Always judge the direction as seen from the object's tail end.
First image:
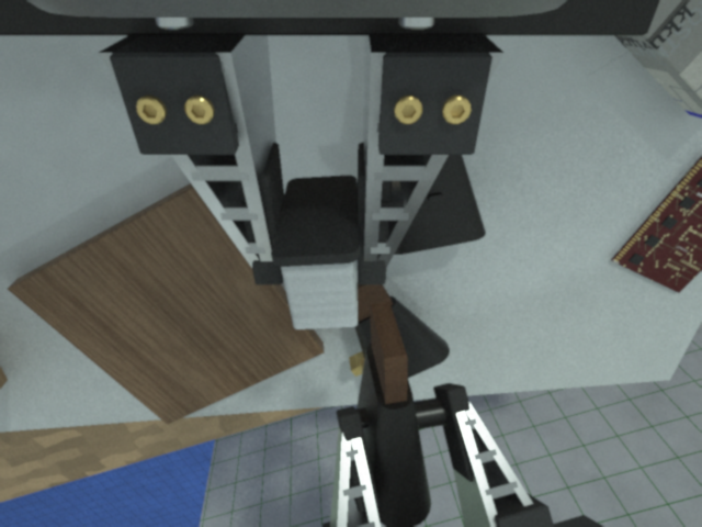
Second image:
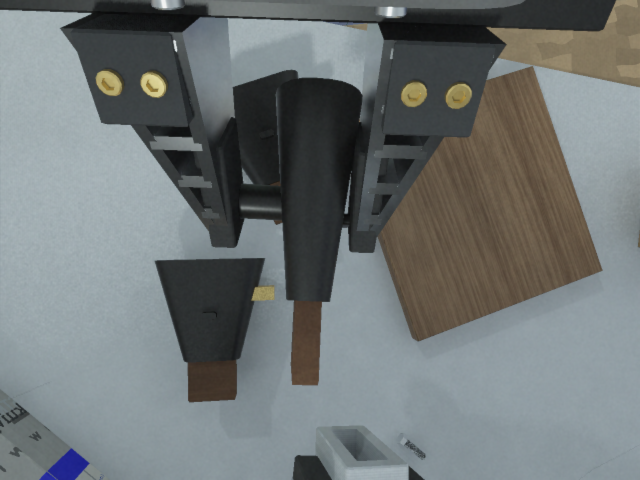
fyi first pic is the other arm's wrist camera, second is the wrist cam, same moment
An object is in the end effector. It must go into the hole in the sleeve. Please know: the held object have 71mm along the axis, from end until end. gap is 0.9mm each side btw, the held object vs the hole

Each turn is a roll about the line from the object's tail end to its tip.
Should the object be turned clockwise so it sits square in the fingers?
yes

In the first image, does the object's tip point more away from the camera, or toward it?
toward
